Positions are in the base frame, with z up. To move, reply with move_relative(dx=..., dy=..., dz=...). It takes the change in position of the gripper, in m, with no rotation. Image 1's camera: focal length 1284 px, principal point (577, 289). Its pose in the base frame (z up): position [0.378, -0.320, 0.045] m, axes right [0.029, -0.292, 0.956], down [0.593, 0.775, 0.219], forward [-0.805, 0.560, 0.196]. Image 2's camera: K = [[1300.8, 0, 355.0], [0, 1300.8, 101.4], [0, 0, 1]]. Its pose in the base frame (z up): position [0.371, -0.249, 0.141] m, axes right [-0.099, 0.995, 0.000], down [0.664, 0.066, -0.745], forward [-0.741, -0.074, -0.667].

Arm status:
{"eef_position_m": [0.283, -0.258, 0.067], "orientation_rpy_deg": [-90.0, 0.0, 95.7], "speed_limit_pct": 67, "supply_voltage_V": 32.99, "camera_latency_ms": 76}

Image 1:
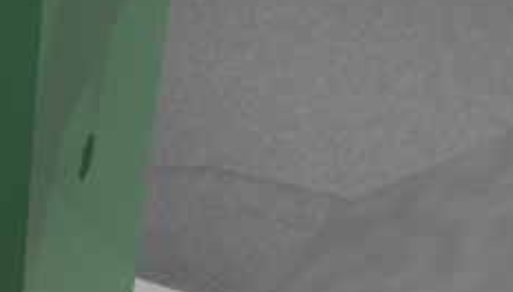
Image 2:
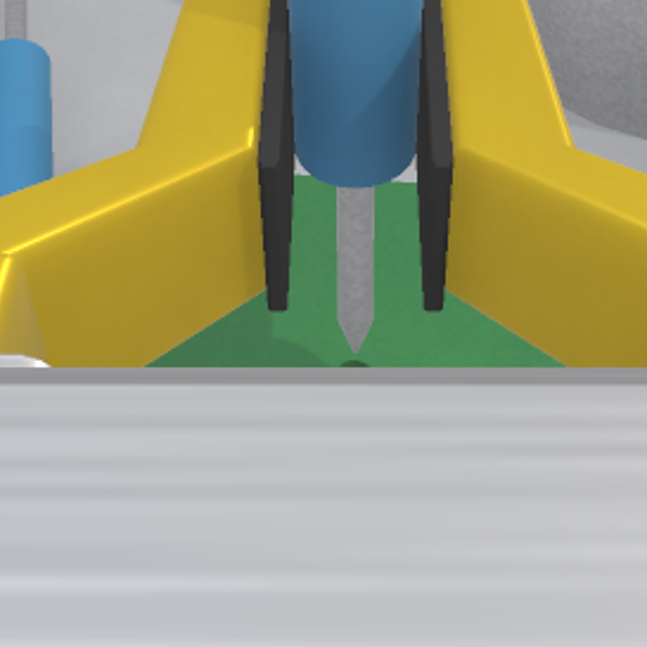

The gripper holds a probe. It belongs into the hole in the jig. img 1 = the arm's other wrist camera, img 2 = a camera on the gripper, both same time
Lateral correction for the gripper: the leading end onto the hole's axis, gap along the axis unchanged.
move_relative(dx=0.000, dy=0.000, dz=0.000)
